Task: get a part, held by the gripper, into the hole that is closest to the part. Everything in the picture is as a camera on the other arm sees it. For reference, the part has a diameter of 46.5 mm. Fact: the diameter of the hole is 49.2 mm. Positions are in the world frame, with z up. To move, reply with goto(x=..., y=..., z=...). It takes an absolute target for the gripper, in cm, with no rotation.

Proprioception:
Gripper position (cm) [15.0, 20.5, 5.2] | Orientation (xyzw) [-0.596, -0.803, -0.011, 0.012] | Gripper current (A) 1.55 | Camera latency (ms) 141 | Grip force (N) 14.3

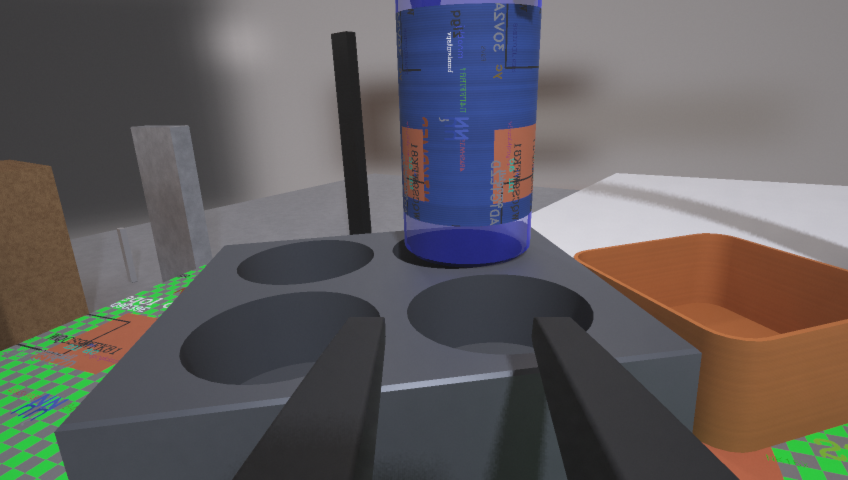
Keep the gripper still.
goto(x=15.0, y=20.5, z=5.2)
